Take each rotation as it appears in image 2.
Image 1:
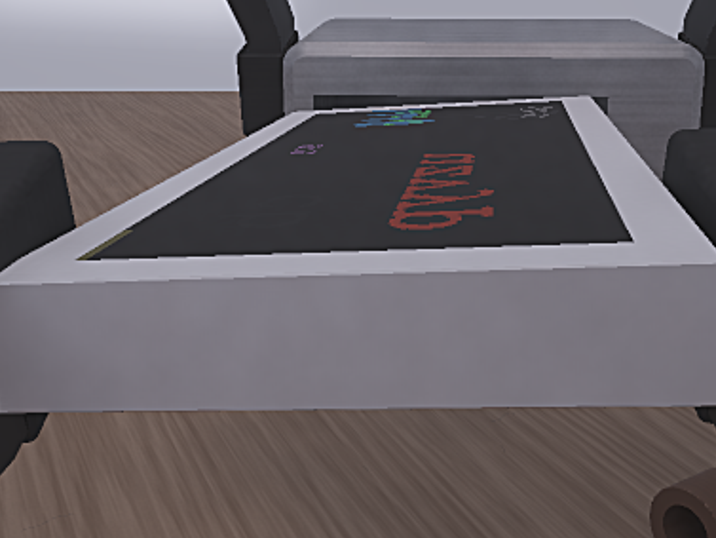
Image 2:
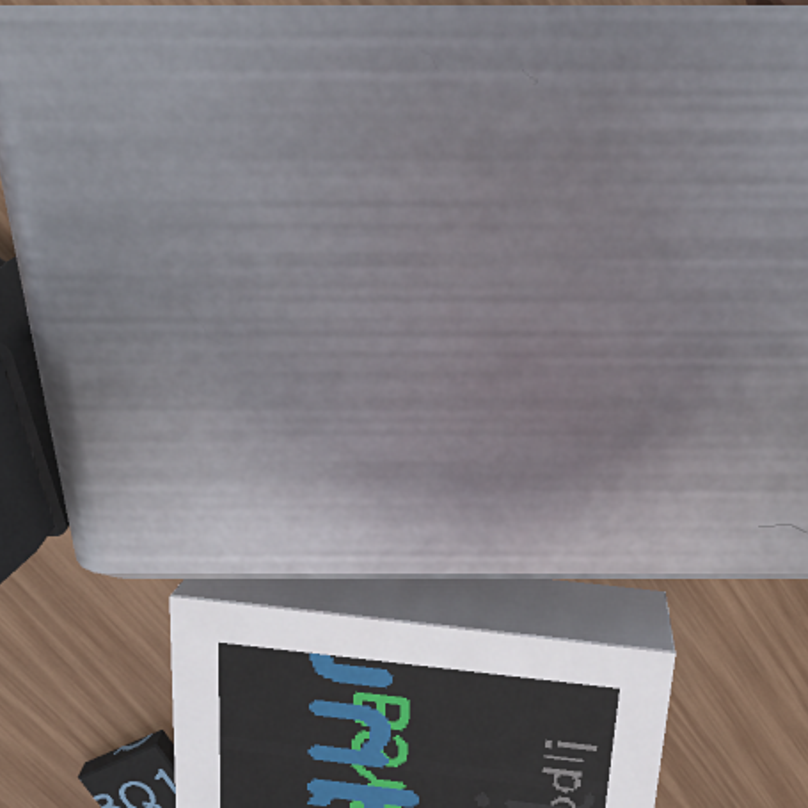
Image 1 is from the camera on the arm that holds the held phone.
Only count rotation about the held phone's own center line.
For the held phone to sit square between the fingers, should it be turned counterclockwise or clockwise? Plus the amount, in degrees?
Counterclockwise, 3°
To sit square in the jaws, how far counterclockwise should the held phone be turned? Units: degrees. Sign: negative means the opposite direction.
3
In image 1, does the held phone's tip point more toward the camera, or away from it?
Away
